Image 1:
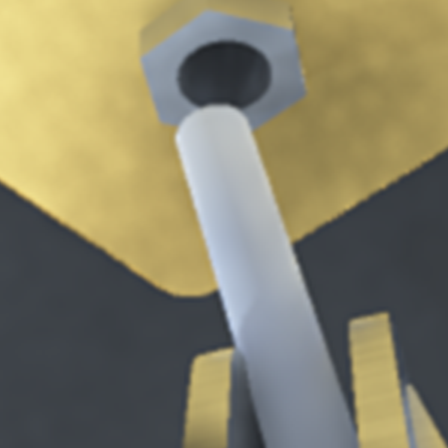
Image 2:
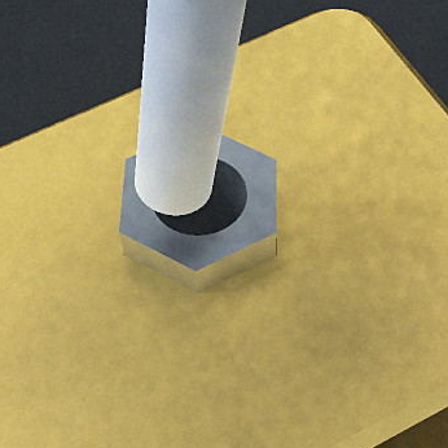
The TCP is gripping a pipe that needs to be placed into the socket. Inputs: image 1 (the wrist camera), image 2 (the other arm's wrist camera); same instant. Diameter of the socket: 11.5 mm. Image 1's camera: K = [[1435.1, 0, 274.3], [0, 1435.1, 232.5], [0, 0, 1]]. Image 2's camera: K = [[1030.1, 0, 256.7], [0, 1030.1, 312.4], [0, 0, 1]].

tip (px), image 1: (212, 133)
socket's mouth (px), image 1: (224, 77)
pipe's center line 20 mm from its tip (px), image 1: (250, 252)
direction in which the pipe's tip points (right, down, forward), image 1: [-0.24, -0.69, 0.68]
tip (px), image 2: (173, 183)
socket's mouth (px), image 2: (199, 195)
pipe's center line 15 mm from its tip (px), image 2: (185, 94)
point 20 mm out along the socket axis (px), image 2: (188, 81)
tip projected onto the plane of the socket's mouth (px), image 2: (177, 214)
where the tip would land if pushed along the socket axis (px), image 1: (209, 98)
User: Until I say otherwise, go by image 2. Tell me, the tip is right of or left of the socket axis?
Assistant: left
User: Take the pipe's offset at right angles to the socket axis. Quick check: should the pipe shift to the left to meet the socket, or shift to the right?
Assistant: It should shift to the right.
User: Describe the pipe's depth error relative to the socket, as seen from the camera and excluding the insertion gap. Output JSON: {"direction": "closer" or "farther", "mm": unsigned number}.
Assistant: {"direction": "closer", "mm": 3}
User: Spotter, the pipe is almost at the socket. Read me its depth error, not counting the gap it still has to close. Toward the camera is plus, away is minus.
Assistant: +3 mm
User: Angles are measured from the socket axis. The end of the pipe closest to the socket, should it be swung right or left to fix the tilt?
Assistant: It should be swung right.
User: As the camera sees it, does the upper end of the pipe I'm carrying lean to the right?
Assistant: Yes
